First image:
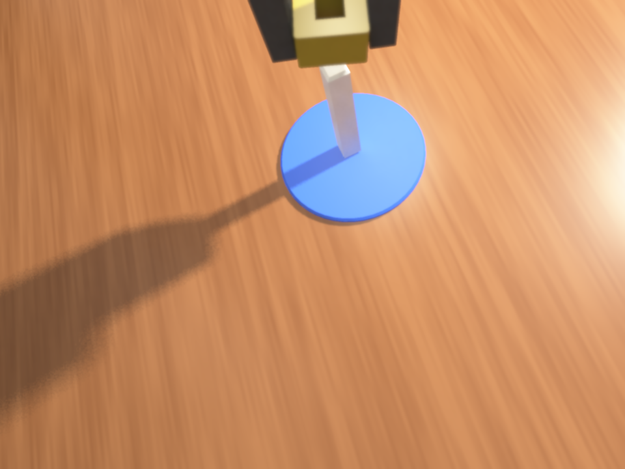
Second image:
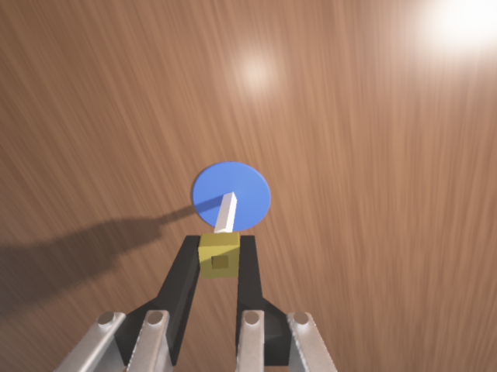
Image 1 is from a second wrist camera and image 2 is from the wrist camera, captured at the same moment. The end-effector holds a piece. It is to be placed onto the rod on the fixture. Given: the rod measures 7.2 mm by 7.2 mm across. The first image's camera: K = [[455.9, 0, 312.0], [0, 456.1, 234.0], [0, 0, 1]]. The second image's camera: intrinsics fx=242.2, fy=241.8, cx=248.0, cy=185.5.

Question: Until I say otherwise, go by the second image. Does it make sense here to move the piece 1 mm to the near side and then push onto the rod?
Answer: Not yet. That move goes the wrong way. Swing the piece's tail end 5° left and 3° to the far side, pivoting on its leading end. Twist it 20° counterclockwise, as seen from its tail end. Shift the piece 1 mm to the far side. Then push it straight on.
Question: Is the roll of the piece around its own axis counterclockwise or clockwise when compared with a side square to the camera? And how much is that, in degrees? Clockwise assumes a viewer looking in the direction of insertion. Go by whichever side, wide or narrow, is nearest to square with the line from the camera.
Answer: counterclockwise, 5°
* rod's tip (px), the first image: (333, 67)
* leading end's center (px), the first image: (331, 40)
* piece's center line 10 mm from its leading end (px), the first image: (329, 10)
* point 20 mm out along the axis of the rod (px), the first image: (323, 14)
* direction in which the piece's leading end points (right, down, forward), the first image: [0.07, 0.38, 0.92]
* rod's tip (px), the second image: (222, 236)
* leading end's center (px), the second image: (220, 247)
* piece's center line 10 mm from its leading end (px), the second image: (220, 261)
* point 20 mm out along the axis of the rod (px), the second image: (216, 262)
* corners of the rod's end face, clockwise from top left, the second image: (215, 233), (224, 231), (228, 238), (219, 241)
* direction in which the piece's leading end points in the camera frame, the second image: [-0.07, -0.40, 0.92]
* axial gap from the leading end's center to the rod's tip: 10 mm
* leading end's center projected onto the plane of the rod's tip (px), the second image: (223, 235)
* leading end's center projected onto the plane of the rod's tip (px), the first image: (335, 65)
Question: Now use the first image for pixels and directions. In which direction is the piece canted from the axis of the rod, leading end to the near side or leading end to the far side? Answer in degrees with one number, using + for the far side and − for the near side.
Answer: -1
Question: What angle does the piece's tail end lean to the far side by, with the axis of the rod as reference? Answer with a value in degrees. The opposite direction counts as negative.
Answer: +1
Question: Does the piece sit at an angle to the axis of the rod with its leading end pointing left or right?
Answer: left
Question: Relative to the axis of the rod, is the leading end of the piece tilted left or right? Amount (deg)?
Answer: left, 6°
